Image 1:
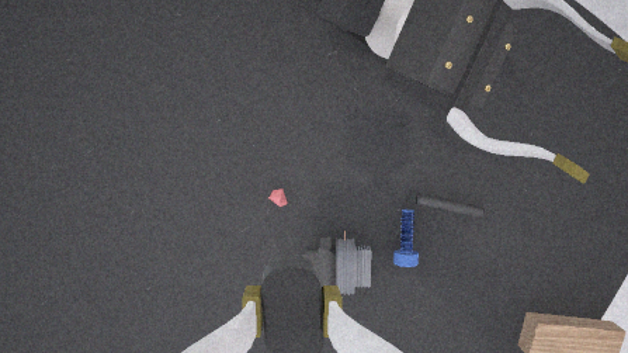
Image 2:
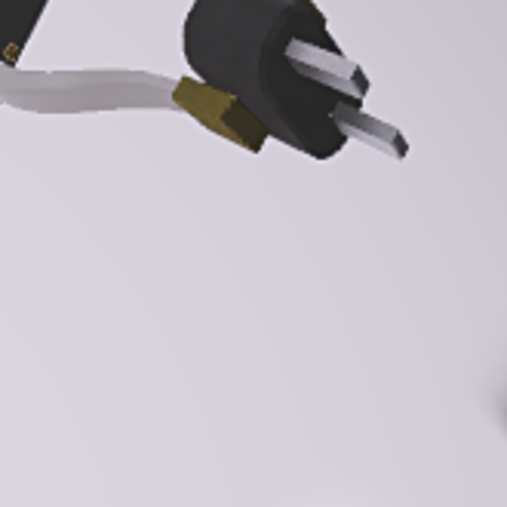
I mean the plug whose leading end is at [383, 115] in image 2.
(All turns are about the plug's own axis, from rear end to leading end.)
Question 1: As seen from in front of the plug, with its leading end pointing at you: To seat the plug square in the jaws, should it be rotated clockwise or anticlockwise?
Anticlockwise

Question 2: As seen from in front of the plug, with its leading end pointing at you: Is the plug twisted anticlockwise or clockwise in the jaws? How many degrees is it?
Clockwise, 4 degrees

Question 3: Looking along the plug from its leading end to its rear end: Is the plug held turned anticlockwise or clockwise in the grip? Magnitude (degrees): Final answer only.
Clockwise, 4 degrees
